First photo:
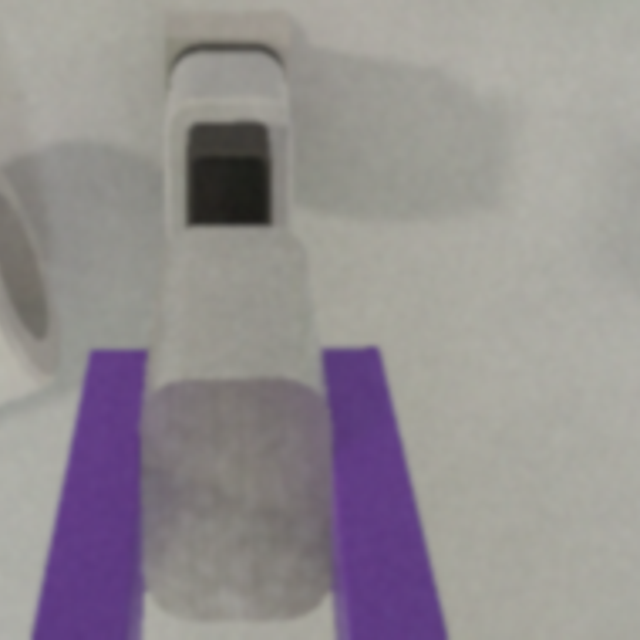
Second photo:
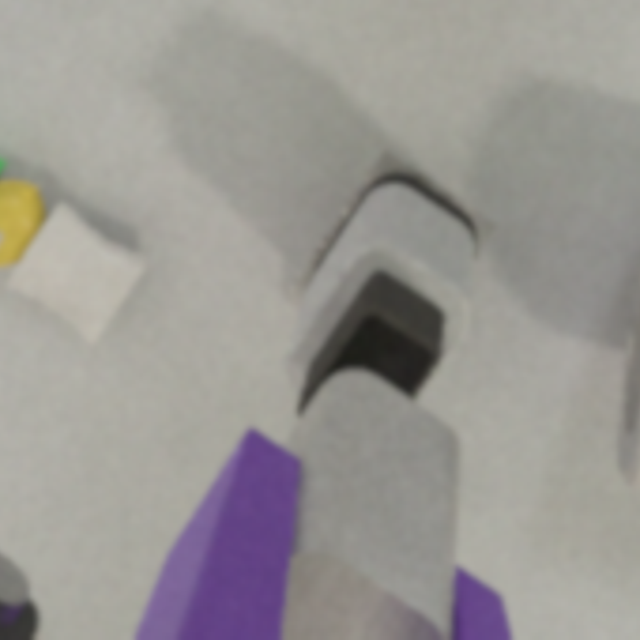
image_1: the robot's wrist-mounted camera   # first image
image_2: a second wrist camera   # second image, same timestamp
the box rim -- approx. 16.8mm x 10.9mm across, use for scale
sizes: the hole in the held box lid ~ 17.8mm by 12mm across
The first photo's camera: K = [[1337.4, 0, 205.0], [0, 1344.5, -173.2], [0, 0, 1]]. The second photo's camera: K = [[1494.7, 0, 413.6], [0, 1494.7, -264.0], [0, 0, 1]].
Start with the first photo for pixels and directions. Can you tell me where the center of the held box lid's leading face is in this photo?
[234, 323]
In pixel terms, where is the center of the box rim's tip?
[229, 213]
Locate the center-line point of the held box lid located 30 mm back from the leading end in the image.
[236, 497]
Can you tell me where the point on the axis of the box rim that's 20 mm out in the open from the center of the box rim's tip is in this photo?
[229, 287]
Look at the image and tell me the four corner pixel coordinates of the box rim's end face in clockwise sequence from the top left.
[184, 148], [272, 147], [273, 277], [186, 277]
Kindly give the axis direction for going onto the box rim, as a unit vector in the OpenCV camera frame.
[0.01, -0.12, 0.99]
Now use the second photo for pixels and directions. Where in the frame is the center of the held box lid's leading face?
[351, 485]
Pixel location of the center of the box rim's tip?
[368, 382]
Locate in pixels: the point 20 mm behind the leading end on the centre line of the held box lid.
[326, 612]
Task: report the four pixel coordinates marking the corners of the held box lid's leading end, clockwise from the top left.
[343, 352], [478, 443], [358, 616], [226, 526]
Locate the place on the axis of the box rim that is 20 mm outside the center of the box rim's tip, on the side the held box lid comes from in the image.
[349, 476]
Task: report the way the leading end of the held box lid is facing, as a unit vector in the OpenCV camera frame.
[0.07, -0.05, 1.00]
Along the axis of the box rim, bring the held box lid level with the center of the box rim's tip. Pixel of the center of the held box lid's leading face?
[374, 368]
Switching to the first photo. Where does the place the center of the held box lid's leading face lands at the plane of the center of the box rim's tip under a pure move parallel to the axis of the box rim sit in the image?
[232, 227]
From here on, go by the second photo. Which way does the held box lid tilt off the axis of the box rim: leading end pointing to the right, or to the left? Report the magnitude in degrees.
0°
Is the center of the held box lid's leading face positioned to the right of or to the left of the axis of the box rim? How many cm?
right, 0.03 cm
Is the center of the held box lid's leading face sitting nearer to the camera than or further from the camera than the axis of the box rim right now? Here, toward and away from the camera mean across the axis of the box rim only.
nearer
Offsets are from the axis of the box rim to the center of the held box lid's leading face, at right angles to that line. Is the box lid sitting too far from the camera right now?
No
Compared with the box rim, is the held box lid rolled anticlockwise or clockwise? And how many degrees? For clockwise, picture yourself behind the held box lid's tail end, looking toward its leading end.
0°
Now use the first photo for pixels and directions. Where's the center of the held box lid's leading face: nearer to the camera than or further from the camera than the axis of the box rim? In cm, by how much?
further, 0.18 cm
